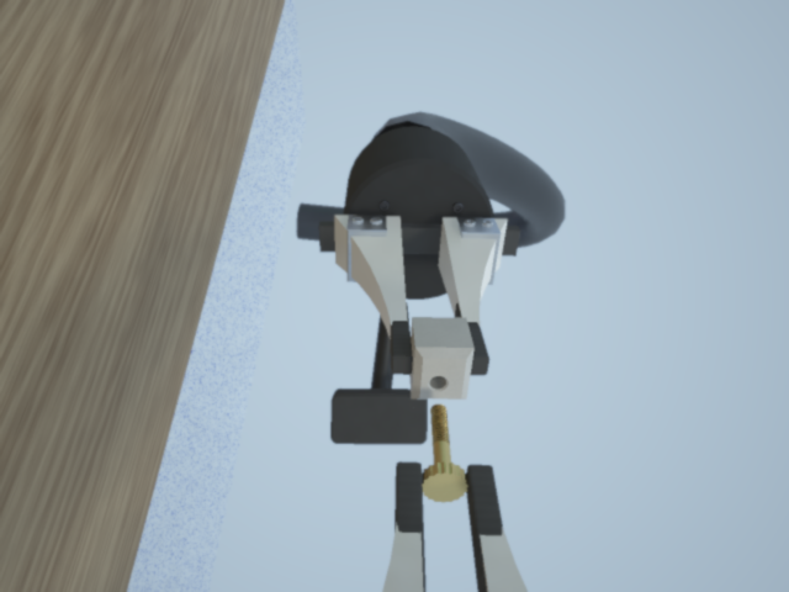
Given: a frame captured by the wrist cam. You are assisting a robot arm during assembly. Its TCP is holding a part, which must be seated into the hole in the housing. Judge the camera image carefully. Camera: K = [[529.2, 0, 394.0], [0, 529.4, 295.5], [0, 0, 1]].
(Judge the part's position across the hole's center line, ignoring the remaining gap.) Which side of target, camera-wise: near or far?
Far.

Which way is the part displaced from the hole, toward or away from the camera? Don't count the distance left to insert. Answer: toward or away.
away

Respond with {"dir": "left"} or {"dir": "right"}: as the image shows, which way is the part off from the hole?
{"dir": "left"}

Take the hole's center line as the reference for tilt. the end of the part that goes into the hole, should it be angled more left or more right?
left
